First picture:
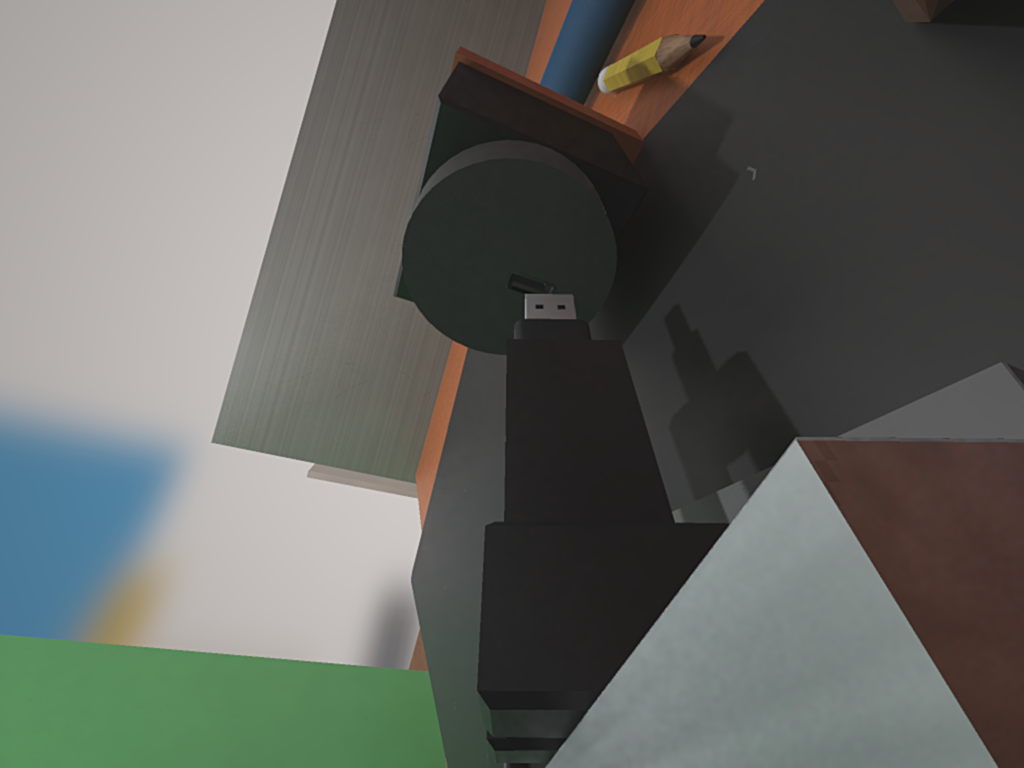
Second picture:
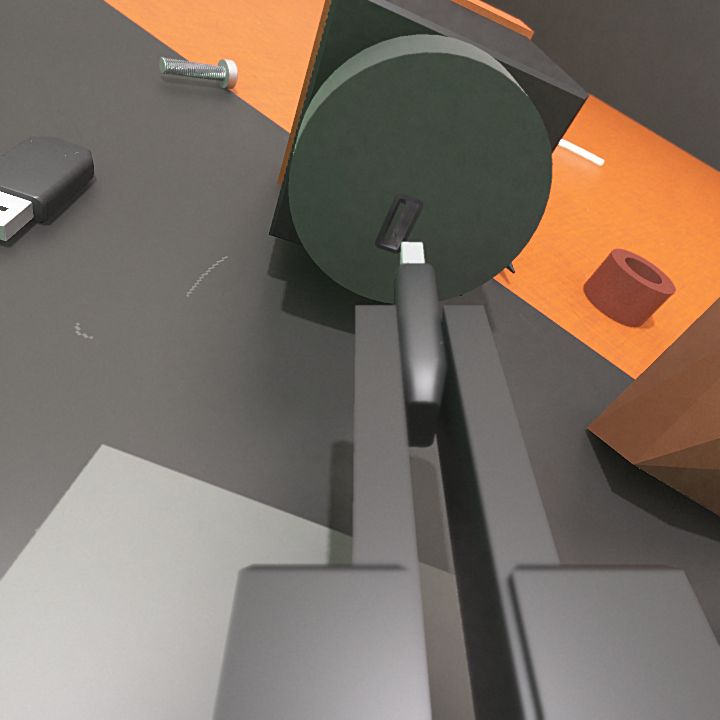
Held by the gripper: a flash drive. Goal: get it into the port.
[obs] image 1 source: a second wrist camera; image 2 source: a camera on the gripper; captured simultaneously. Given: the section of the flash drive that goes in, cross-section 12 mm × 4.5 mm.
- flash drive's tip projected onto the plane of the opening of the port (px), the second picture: (406, 241)
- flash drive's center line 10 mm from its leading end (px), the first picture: (550, 325)
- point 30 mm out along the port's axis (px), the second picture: (407, 305)
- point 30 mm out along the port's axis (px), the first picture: (534, 358)
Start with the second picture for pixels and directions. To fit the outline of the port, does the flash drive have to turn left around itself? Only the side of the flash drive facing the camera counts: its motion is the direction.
no
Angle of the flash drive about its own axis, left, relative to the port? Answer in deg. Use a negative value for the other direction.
20.4
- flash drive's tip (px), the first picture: (548, 301)
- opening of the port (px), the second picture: (398, 224)
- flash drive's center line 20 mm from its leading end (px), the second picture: (413, 323)
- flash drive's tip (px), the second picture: (410, 266)
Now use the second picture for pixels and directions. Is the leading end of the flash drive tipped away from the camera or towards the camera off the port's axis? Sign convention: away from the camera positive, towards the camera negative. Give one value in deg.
1.3
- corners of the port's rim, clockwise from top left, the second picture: (399, 197), (419, 204), (397, 250), (378, 243)
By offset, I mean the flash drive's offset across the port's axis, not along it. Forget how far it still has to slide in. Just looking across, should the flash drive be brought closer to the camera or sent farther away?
closer
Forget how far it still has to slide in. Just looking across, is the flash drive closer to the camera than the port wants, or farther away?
farther away
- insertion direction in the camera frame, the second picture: [0.00, -0.70, 0.72]
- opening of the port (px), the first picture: (529, 287)
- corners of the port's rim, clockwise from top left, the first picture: (512, 272), (553, 287), (546, 301), (505, 287)
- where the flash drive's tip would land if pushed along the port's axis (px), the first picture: (546, 280)
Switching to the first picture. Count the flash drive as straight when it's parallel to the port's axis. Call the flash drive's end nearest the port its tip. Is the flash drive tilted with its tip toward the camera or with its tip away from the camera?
It's tilted 1.9° with its tip toward the camera.
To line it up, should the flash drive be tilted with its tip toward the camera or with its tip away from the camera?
Tilt it 1.9° with its tip away from the camera.
